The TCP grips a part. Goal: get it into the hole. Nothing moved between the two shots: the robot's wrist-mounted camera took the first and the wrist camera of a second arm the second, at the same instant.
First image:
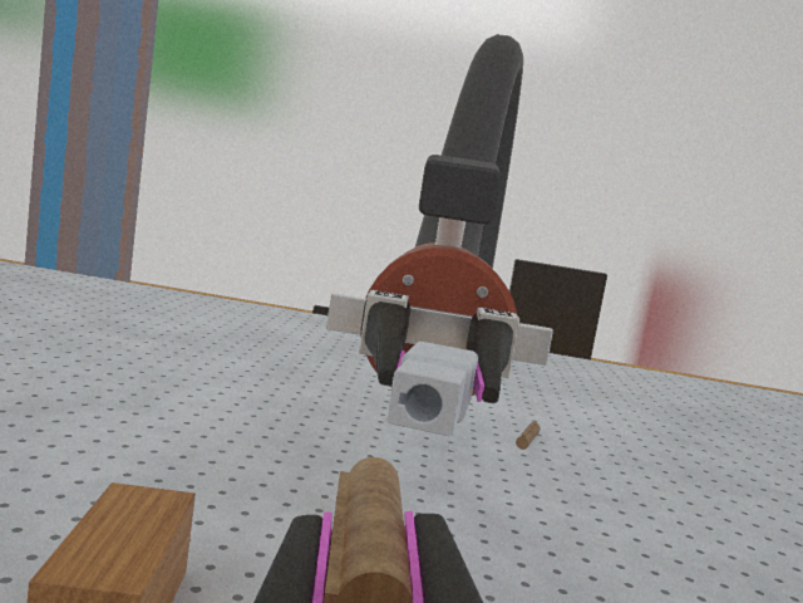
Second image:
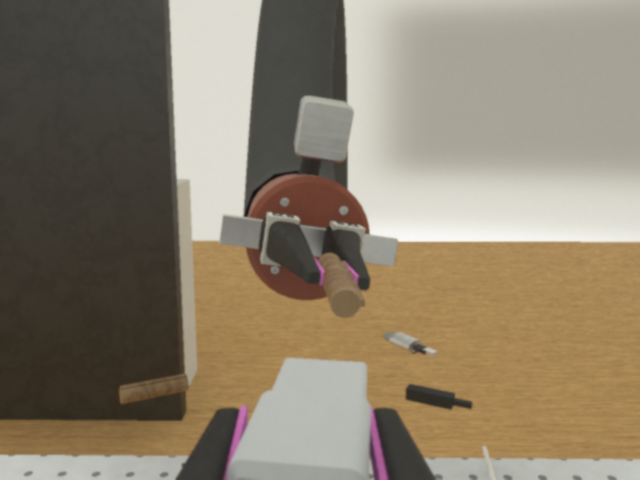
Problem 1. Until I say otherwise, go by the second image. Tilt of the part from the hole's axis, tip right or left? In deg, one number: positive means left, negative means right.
-13.2
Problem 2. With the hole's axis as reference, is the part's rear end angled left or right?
Left
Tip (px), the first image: (373, 482)
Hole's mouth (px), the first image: (423, 403)
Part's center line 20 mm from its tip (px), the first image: (373, 524)
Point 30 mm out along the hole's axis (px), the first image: (403, 433)
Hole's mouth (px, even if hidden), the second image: (325, 391)
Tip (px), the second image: (345, 304)
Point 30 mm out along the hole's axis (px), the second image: (336, 341)
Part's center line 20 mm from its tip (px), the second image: (337, 285)
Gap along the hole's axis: 63.5 mm
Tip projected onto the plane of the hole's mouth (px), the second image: (324, 391)
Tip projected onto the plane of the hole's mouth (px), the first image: (423, 403)
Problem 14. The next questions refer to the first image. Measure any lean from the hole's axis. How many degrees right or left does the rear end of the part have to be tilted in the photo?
13.2° left.
